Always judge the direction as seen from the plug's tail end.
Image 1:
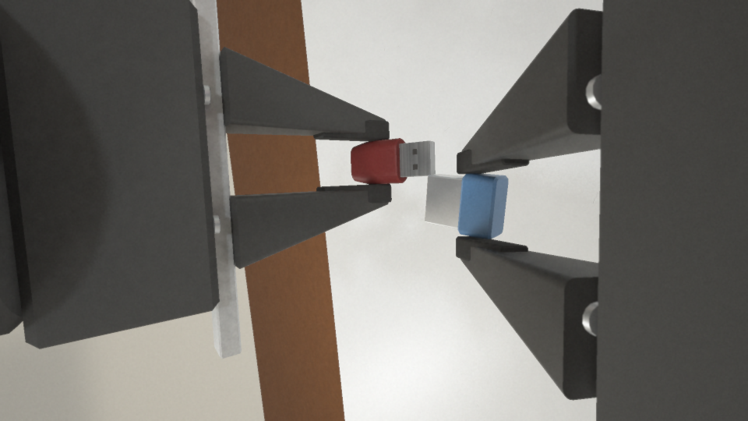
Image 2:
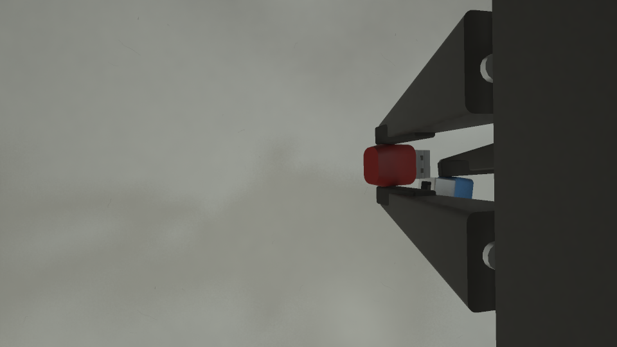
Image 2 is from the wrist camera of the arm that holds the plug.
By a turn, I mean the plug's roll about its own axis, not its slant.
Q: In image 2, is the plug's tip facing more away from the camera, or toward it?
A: Away
